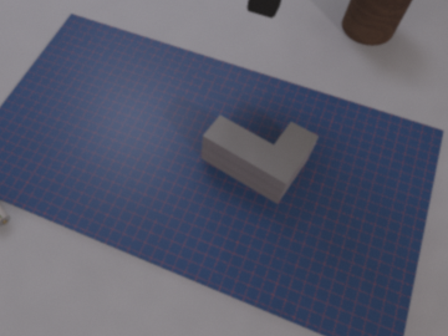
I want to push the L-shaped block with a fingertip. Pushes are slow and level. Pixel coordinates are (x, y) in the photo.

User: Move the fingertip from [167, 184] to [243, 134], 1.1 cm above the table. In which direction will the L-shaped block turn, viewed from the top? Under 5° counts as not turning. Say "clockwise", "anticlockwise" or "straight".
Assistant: clockwise
